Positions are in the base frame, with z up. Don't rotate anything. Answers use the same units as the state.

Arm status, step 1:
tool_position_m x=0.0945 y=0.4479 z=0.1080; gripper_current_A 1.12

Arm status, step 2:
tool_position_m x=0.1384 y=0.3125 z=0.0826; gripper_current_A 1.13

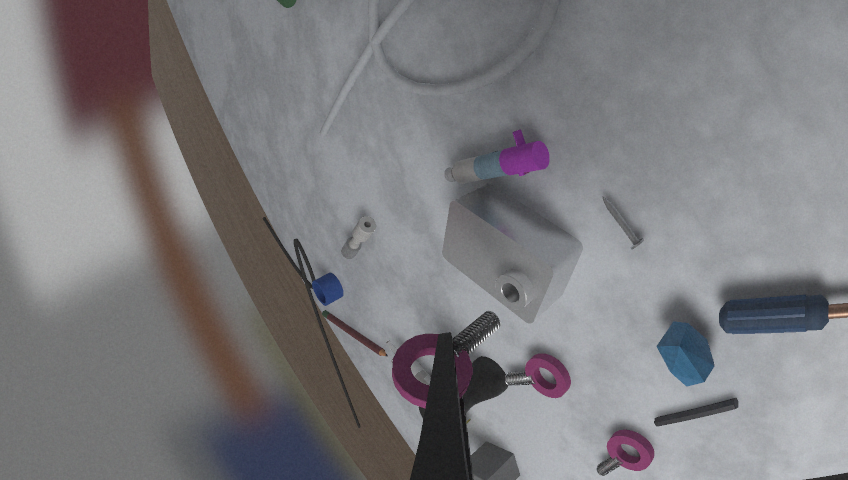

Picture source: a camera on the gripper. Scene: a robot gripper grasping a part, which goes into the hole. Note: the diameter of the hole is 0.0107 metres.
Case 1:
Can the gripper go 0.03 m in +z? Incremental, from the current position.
x=0.0000 y=0.0000 z=0.0300

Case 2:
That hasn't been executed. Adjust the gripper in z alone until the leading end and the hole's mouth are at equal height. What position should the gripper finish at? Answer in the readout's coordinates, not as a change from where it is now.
x=0.1384 y=0.3125 z=0.0603
